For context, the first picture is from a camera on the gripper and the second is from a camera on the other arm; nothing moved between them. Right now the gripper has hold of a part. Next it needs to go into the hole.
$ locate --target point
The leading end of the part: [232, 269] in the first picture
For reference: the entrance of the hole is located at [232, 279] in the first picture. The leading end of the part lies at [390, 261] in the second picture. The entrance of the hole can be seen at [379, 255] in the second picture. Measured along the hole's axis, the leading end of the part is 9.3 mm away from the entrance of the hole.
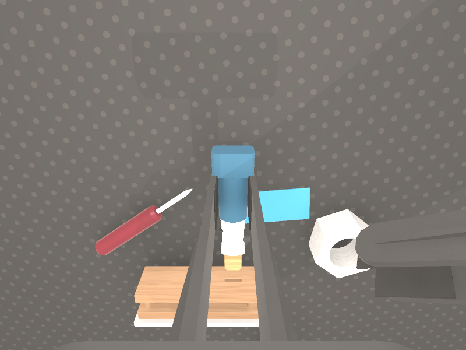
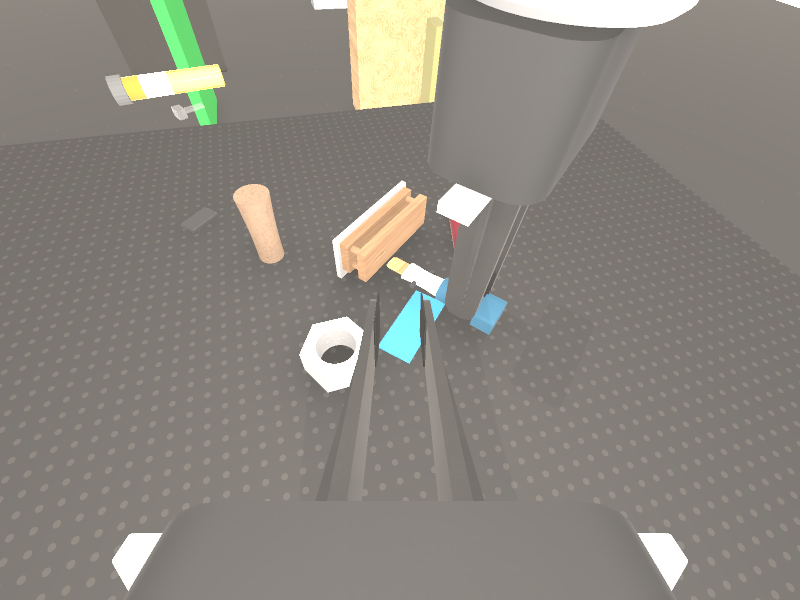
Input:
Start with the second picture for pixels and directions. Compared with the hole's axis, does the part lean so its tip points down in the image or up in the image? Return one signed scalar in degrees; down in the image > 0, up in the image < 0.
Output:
0
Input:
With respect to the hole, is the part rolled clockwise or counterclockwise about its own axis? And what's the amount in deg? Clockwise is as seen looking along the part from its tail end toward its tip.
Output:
0 deg
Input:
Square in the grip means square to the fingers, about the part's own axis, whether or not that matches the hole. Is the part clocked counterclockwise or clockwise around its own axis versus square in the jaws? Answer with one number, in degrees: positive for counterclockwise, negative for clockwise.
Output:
0
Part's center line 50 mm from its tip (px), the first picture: [232, 205]
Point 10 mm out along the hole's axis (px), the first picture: [232, 268]
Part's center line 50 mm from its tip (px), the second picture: [450, 293]
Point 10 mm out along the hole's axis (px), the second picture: [391, 261]
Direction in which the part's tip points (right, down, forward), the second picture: [-0.83, -0.47, 0.31]
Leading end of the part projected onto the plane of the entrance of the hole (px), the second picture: [379, 255]
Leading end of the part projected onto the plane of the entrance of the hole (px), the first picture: [232, 279]
